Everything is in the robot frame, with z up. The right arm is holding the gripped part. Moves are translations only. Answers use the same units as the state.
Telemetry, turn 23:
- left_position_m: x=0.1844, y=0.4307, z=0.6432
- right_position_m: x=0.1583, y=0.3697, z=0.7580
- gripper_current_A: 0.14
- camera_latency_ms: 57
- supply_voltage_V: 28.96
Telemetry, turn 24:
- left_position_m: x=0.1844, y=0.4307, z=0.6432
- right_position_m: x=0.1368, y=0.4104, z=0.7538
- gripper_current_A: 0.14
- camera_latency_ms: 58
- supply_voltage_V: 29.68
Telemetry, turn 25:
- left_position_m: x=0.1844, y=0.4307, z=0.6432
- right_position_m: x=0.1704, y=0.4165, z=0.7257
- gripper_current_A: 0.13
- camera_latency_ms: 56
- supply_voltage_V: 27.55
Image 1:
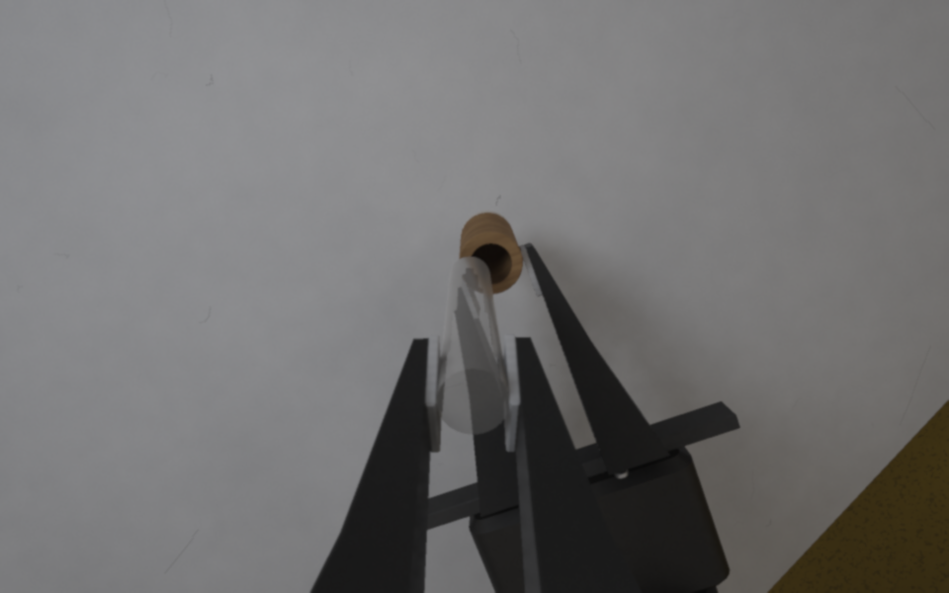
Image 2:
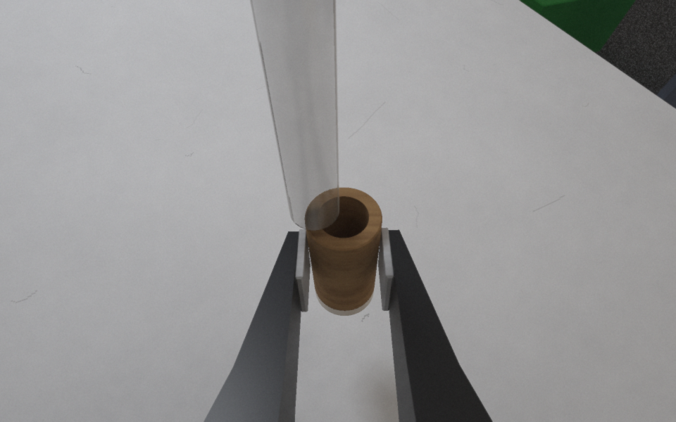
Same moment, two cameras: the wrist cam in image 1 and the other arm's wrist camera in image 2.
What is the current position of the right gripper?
x=0.1704, y=0.4165, z=0.7257
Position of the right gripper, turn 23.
x=0.1583, y=0.3697, z=0.7580
